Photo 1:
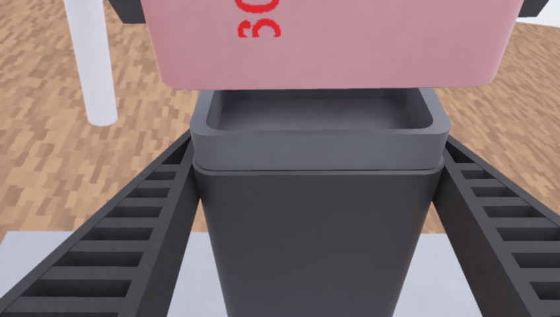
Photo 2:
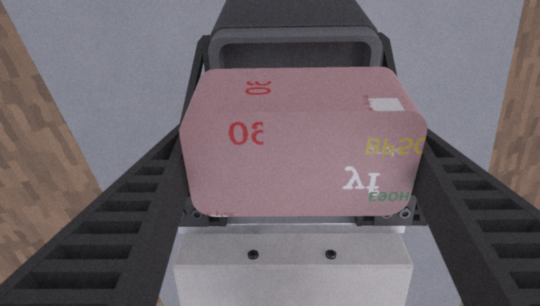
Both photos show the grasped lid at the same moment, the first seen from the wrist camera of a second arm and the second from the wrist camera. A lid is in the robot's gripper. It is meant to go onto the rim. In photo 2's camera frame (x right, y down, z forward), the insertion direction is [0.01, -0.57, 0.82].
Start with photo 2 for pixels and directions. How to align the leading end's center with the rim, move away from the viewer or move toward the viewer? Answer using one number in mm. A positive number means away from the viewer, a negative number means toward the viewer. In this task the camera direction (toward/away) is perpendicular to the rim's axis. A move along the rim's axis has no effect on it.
-5.6
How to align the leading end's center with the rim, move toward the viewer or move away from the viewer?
toward
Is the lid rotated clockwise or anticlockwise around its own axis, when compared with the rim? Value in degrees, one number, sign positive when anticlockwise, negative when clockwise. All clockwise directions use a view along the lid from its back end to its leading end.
0
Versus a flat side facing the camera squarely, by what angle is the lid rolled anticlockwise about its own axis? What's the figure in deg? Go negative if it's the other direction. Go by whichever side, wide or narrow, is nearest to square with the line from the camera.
-6
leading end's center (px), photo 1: (321, 46)
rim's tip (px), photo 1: (316, 96)
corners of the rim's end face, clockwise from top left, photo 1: (208, 67), (420, 64), (457, 133), (185, 135)
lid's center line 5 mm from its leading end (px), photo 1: (322, 21)
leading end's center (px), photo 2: (296, 117)
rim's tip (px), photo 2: (294, 81)
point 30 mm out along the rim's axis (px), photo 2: (298, 127)
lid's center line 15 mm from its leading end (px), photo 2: (298, 144)
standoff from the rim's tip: 14.8 mm
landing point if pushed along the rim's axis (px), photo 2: (294, 96)
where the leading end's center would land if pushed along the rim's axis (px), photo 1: (318, 109)
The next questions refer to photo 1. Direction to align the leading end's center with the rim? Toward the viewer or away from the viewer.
away
